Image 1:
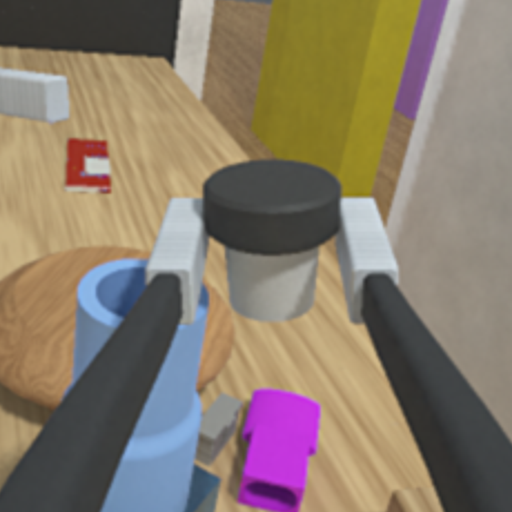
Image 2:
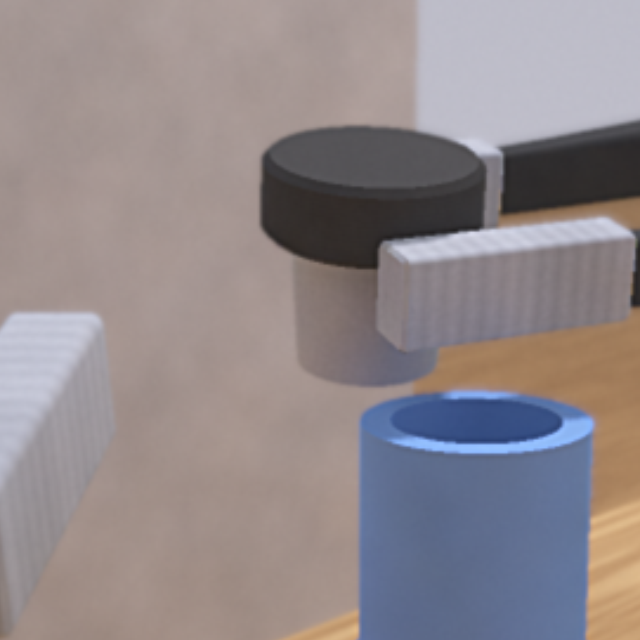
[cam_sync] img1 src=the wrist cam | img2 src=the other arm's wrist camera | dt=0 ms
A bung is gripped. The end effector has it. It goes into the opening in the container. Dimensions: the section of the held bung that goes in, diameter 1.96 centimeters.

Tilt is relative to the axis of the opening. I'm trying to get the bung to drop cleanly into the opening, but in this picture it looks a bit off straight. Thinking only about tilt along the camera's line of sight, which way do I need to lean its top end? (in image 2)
Away from the camera

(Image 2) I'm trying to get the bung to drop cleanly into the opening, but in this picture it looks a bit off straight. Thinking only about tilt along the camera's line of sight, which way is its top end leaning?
Toward the camera

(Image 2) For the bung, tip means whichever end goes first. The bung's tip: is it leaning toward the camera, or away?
away

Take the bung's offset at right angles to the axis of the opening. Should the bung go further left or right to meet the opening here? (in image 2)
right

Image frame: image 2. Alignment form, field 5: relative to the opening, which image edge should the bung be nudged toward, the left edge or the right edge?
Right edge

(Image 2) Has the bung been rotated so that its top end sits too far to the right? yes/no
yes

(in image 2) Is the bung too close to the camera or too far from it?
Too far

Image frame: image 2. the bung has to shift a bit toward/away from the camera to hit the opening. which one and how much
toward, 23 mm
